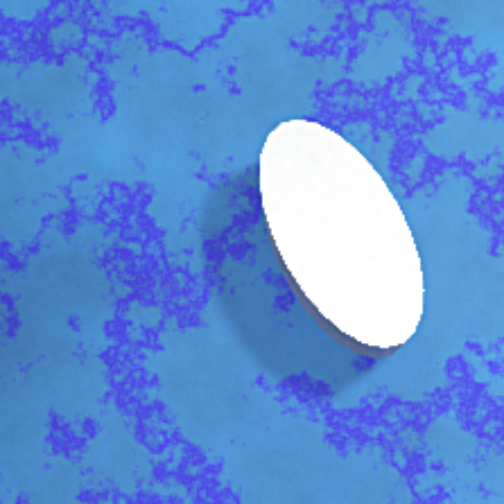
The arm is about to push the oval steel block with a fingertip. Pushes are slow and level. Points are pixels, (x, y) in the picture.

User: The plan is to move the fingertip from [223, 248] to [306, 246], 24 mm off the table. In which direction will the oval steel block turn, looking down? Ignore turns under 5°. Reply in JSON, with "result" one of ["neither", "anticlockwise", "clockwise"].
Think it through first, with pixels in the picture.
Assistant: In the picture, it goes mostly right.
The center of mass is at [339, 243].
The push's line passes through the center of mass.
Pushing right, through the center of mass, slides it with almost no turn.
Answer: {"result": "neither"}
